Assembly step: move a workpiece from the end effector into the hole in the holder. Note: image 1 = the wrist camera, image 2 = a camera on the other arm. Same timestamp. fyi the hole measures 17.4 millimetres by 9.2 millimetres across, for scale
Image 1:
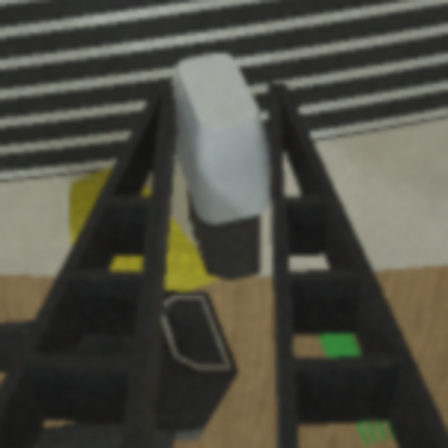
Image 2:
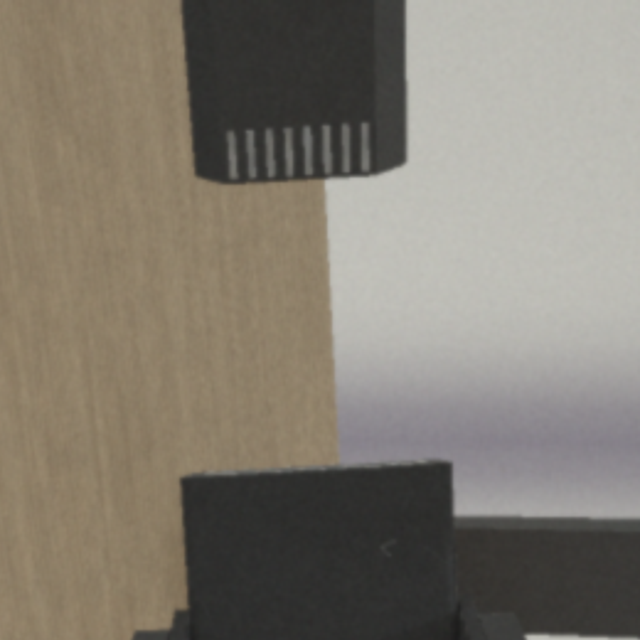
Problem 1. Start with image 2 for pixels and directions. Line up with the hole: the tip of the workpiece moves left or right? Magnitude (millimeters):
0 mm
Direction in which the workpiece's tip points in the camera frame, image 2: [0.07, 0.88, 0.48]
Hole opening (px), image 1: (191, 331)
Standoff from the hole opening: 24 mm

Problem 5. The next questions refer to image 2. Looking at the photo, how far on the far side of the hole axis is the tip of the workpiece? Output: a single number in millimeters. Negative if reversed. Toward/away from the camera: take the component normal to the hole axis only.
-3

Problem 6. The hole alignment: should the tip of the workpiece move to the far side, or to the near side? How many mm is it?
Far side, 3 mm
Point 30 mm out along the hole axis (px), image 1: (247, 221)

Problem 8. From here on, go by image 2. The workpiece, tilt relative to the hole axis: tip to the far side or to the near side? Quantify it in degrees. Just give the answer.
Far side, 22°

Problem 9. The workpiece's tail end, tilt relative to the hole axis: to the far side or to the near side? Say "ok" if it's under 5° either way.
Near side
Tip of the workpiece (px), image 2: (300, 169)
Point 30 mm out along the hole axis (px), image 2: (296, 100)

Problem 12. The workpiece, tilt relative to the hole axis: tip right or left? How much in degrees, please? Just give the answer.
0°
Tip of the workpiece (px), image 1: (222, 245)

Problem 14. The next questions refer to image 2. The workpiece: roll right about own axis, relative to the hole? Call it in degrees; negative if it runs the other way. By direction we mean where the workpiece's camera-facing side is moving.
-1
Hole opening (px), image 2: (315, 467)
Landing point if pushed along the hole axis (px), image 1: (179, 331)
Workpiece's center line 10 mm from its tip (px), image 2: (294, 36)
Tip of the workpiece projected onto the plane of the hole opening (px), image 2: (315, 468)
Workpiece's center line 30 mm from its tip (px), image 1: (217, 117)

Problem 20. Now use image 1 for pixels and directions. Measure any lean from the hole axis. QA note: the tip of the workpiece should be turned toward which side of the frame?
Left

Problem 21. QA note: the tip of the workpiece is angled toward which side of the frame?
Right
